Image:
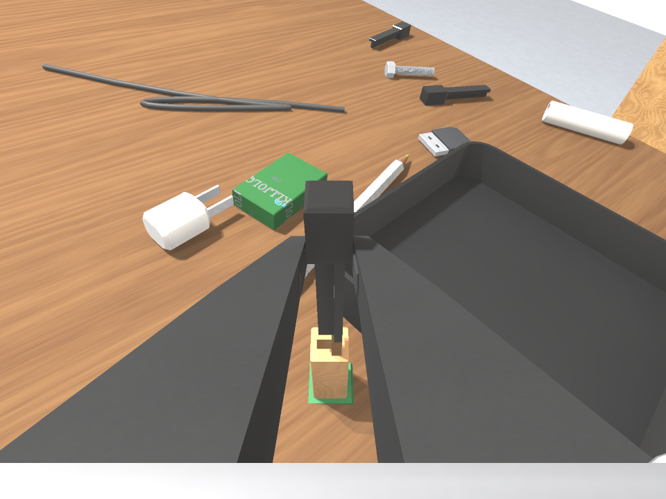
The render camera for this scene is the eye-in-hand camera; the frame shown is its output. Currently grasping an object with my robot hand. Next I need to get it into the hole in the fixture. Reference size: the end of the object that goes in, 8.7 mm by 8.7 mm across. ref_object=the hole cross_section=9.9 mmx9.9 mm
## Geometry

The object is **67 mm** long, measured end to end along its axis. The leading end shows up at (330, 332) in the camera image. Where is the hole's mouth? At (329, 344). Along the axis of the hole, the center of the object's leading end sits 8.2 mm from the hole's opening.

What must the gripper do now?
It's lined up and straight, so slide it straight in.
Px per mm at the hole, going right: 2.6
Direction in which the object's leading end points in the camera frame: [0.00, 0.66, 0.75]
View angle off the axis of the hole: 28°
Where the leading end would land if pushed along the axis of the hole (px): (330, 343)
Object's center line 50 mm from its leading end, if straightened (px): (329, 240)
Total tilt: 0°
